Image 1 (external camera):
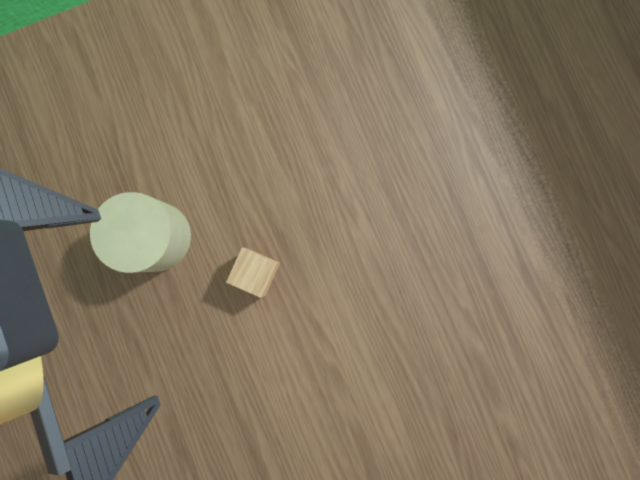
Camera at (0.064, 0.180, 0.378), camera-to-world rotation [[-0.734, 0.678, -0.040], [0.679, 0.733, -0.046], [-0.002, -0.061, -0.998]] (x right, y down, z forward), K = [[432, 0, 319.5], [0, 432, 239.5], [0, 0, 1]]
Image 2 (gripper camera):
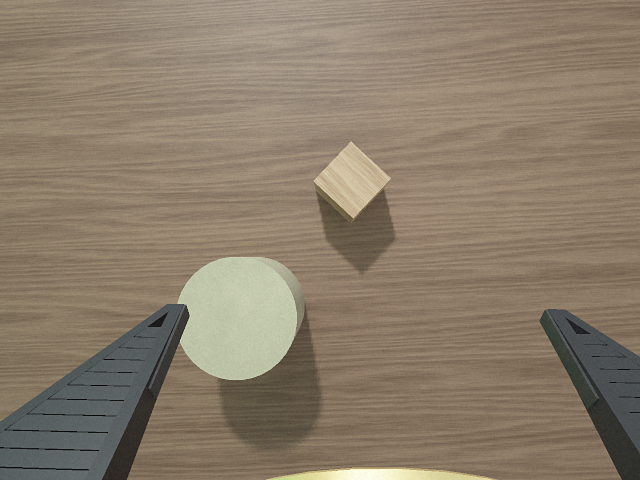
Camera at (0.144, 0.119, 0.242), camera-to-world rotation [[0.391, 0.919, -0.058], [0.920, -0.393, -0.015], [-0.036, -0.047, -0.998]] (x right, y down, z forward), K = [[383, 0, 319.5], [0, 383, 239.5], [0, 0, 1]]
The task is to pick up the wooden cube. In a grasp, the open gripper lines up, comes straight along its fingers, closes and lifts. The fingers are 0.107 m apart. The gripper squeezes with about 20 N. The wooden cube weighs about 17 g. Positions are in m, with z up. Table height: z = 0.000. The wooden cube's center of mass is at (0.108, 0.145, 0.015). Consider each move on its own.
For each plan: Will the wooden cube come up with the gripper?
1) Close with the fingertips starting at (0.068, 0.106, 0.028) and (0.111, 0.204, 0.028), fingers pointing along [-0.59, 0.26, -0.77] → No.
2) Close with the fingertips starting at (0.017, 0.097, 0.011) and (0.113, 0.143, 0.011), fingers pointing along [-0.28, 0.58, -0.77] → No.
